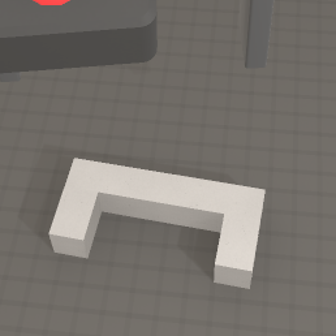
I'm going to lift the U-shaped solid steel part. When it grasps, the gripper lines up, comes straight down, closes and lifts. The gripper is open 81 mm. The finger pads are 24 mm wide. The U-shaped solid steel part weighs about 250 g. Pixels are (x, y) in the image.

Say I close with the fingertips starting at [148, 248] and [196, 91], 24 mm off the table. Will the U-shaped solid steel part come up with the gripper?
No.
